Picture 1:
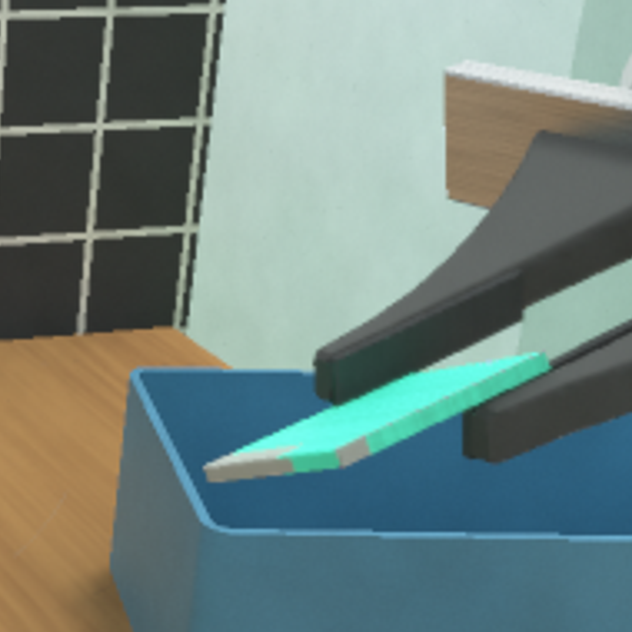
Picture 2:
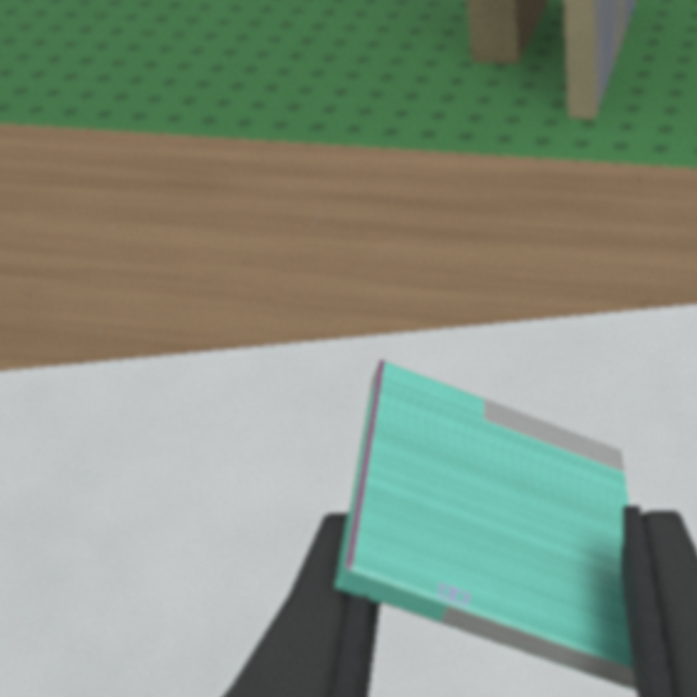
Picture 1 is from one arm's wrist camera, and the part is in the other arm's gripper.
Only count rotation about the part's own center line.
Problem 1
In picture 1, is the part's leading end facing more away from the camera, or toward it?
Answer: toward

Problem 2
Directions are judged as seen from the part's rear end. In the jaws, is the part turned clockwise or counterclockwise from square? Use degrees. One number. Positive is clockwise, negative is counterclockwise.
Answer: 23
